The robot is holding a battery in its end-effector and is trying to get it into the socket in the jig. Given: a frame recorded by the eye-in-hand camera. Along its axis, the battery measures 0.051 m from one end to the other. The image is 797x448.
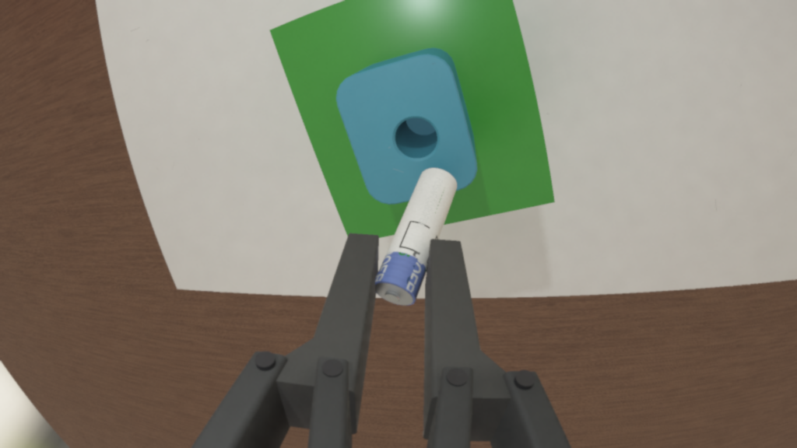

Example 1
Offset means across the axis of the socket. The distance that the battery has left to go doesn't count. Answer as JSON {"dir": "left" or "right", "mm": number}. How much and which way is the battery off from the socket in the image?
{"dir": "right", "mm": 12.0}

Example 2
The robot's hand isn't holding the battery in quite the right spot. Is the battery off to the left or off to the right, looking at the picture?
It's off to the right.

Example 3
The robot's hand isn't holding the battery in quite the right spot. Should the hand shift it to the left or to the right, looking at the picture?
It should shift it to the left.

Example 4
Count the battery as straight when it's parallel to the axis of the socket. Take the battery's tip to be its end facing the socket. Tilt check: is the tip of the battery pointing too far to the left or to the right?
right

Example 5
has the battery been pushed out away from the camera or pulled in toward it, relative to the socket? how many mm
pushed out away from the camera, 12.9 mm

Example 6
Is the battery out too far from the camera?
Yes

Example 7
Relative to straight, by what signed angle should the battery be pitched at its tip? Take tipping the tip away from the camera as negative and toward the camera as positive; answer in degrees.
-26°

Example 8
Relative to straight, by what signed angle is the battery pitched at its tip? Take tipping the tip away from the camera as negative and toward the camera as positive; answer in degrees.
+26°

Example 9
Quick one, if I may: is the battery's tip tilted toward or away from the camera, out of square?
Toward
